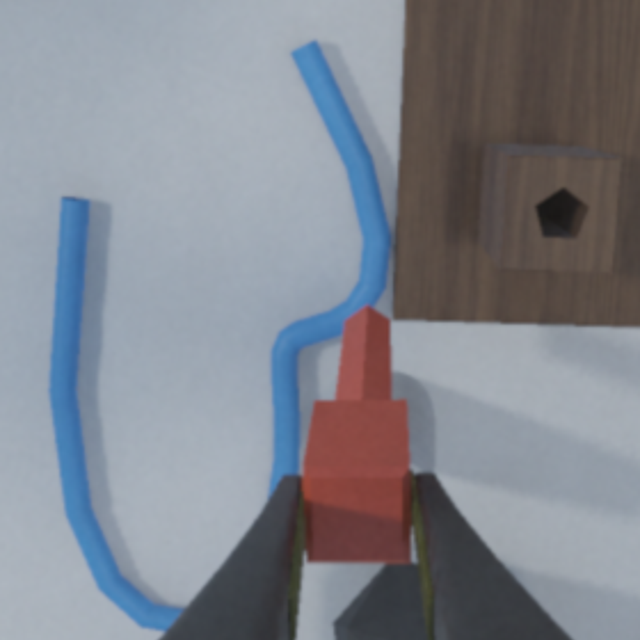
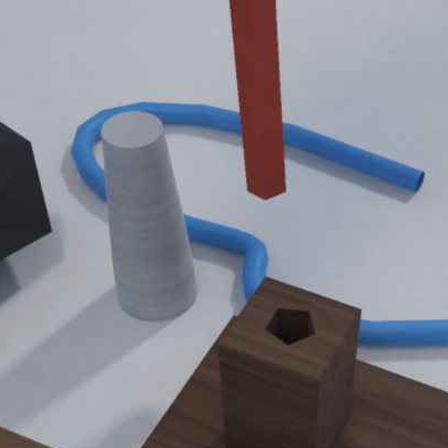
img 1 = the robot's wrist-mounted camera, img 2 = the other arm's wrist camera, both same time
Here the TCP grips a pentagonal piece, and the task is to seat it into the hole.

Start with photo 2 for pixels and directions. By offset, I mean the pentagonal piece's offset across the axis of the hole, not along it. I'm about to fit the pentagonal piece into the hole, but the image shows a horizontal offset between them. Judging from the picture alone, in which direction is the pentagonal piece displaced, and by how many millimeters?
Left, 5 mm.

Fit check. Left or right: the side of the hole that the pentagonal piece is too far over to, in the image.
Left

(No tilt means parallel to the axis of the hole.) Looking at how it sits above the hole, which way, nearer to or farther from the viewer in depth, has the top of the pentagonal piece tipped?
Away from the viewer

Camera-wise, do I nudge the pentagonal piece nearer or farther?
nearer

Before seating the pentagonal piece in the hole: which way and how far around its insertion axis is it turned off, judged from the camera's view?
counterclockwise 3°

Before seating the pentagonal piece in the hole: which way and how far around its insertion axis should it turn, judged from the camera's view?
clockwise 3°

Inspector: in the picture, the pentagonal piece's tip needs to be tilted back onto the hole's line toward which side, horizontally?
Left

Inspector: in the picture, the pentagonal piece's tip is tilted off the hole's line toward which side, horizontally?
Right

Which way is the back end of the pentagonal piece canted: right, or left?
It's canted left.
